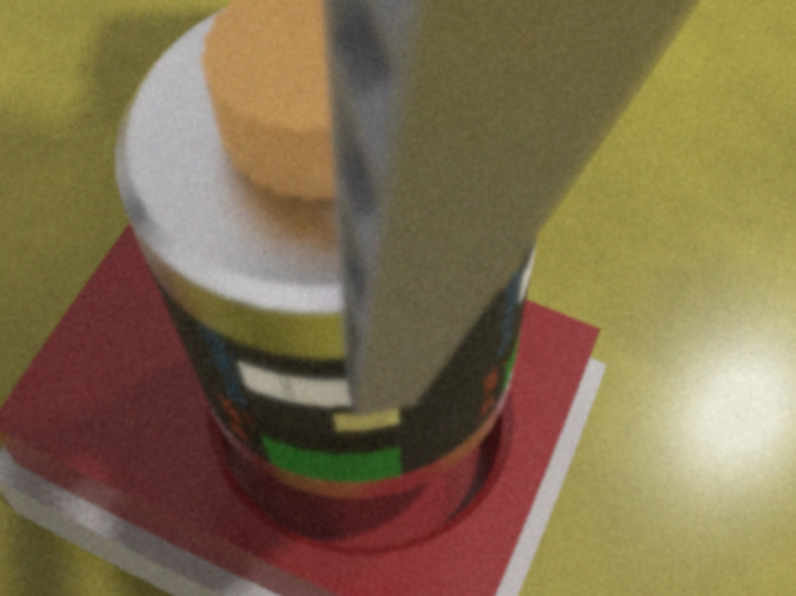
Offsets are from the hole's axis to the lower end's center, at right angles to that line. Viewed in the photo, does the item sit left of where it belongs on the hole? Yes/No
Yes
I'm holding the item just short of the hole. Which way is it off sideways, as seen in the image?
Left.
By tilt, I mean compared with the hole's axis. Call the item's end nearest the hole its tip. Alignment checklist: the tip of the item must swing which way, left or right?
left
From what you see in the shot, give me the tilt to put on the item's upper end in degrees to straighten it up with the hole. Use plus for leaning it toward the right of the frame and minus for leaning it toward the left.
5°
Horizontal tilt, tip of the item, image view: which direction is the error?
Right
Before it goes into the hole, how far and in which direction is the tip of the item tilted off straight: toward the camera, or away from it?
2° away from the camera
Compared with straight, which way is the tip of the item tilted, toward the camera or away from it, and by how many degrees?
Away from the camera, 2°
